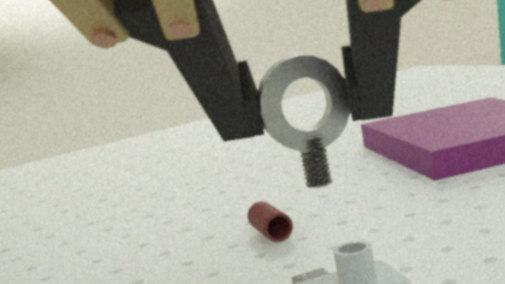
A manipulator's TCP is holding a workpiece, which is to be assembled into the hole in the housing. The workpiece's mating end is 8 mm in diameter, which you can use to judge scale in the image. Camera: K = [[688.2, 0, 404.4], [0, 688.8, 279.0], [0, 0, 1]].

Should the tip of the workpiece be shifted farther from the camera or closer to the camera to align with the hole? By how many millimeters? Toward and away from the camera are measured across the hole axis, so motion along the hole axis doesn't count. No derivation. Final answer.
farther, 0.3 mm
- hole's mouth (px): (352, 248)
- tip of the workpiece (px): (319, 184)
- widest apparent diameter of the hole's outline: 28 px
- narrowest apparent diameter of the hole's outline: 10 px
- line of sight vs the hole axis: 70°
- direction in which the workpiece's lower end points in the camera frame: [0.13, 0.91, 0.40]
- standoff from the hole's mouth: 20.8 mm
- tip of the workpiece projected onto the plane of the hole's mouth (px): (331, 251)
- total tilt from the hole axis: 0°
